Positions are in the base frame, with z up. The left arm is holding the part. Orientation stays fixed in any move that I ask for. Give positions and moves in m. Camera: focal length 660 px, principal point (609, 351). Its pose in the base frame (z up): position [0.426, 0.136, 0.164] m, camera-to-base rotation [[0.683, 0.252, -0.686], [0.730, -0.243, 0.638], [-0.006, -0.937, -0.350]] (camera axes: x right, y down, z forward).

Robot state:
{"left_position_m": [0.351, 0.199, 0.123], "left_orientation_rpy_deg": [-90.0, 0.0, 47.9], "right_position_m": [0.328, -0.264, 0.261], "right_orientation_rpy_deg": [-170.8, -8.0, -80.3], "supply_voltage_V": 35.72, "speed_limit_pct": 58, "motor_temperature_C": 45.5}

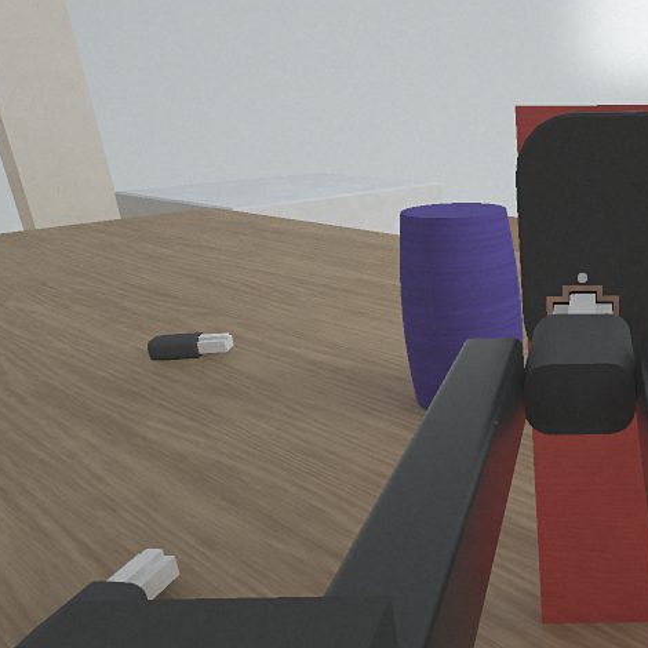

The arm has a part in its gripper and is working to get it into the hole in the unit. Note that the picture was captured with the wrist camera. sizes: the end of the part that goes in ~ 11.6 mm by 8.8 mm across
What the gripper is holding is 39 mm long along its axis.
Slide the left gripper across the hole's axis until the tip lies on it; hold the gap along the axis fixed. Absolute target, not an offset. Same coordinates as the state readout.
[0.351, 0.199, 0.123]

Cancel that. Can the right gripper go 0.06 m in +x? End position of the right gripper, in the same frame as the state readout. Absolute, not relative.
[0.388, -0.264, 0.261]
